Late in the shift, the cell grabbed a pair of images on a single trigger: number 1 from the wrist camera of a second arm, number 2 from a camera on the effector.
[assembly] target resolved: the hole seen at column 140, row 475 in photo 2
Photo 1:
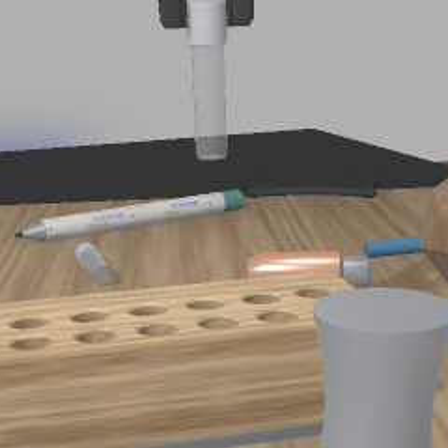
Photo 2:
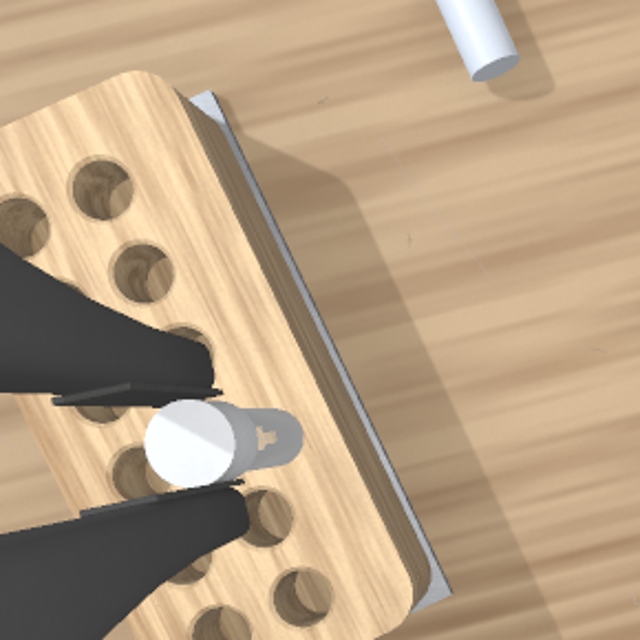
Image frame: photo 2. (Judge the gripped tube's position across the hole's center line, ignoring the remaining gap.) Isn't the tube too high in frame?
Yes
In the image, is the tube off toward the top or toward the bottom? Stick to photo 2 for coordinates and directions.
Top
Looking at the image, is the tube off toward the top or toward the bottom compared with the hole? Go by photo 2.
It's off toward the top of the image.
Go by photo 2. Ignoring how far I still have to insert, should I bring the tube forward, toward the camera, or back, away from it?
I should bring it back.
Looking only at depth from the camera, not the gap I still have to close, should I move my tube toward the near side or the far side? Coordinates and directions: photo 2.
Toward the far side.
